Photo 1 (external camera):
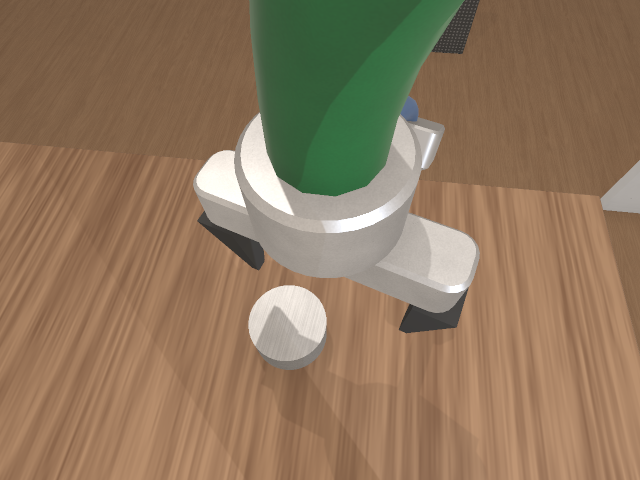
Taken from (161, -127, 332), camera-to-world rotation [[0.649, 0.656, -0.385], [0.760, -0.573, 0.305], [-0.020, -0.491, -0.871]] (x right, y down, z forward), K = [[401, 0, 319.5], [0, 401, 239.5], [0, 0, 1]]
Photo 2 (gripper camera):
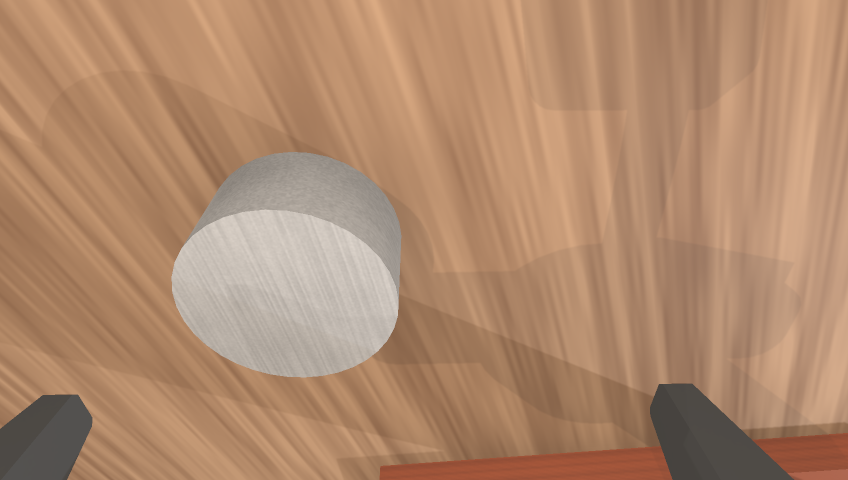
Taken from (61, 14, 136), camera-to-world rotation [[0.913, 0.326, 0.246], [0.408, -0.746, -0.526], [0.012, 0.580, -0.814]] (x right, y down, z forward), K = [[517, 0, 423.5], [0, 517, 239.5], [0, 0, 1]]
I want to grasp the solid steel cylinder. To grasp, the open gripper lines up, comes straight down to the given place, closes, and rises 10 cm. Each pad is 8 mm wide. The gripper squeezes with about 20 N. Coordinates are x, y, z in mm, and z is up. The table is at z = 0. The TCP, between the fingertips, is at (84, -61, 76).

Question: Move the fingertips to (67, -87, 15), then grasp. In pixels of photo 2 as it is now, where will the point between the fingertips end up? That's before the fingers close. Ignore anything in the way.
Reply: (299, 266)

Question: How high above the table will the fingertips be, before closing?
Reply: 15 mm

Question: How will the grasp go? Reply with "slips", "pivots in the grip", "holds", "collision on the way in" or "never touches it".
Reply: holds

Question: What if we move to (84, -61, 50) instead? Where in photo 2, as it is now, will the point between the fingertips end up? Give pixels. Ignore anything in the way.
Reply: (377, 300)

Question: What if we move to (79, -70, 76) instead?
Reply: (329, 424)

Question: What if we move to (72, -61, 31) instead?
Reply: (337, 234)

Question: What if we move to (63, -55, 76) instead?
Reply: (263, 344)

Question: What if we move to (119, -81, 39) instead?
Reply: (472, 362)

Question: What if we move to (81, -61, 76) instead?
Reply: (353, 396)
